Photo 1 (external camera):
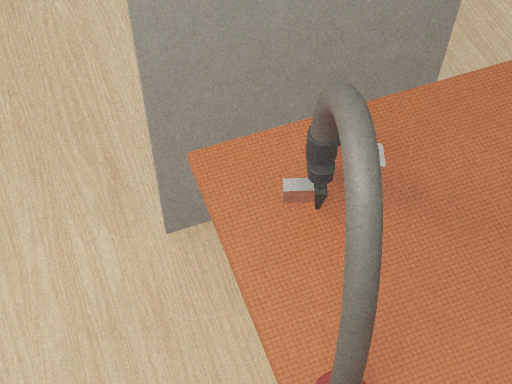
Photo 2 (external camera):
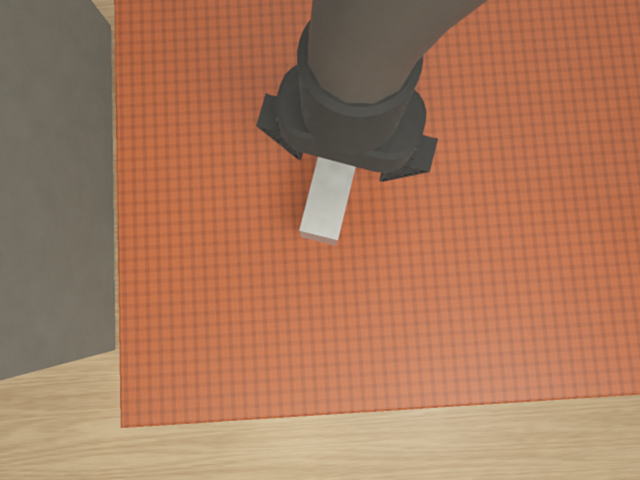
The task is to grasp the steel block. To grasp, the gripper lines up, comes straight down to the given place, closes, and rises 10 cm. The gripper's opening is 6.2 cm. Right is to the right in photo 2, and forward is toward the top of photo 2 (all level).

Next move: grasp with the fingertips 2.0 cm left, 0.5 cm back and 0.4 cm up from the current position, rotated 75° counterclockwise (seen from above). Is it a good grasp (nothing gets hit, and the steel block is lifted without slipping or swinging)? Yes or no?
No
